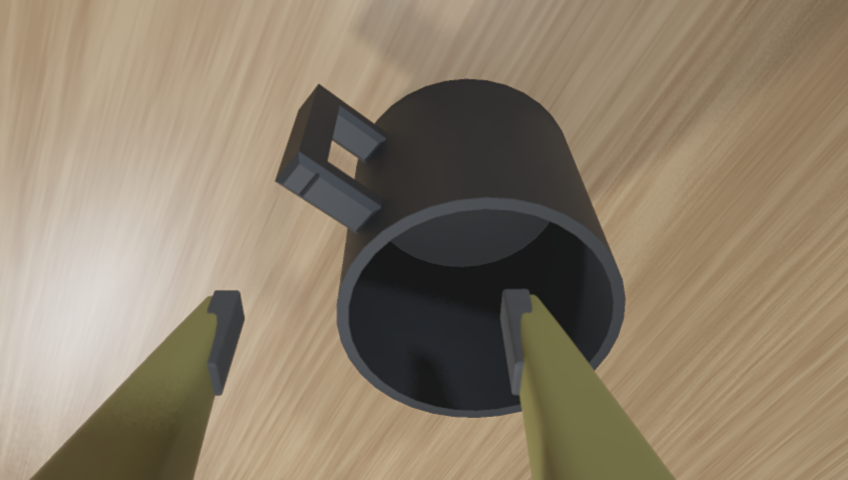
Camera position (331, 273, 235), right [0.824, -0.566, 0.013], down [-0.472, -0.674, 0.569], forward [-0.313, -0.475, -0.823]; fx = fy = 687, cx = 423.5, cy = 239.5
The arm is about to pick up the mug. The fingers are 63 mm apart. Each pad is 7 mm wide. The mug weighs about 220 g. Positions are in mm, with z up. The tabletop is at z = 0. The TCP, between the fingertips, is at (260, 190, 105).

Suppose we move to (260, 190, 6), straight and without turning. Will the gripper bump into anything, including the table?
Yes.

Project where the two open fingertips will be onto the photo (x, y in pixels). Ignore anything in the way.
(299, 127) and (472, 127)

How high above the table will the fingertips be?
6 mm
